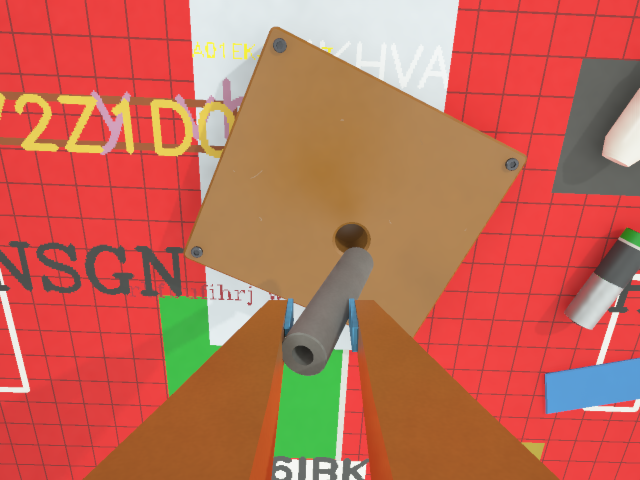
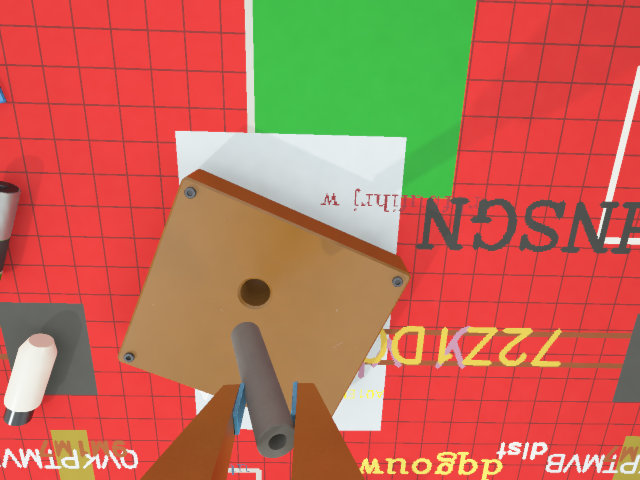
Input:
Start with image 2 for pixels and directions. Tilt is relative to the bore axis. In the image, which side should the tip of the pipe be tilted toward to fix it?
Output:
Right
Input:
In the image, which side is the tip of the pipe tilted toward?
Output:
Left
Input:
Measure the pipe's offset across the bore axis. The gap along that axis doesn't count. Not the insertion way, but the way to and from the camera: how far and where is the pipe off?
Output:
3 mm too far from the camera
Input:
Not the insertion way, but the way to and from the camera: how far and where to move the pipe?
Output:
3 mm closer to the camera
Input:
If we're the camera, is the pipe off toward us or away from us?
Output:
away from us
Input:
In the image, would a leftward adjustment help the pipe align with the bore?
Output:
Yes
